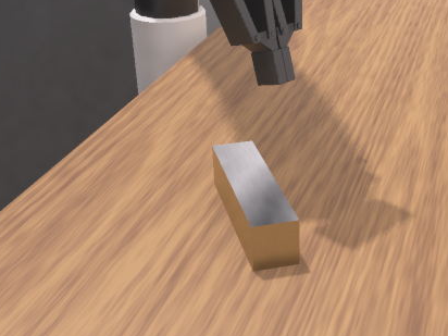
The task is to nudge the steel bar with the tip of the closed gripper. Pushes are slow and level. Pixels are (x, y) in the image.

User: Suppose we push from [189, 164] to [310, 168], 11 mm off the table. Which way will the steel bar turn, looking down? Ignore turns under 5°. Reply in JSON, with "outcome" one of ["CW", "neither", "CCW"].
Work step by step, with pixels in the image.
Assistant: In the image, it goes mostly right.
The center of mass is at [252, 200]. Projected to the push's height, it's at [252, 206].
The push's line passes above the center of mass.
Pushing right, above the center of mass, turns it clockwise.
Answer: {"outcome": "CW"}
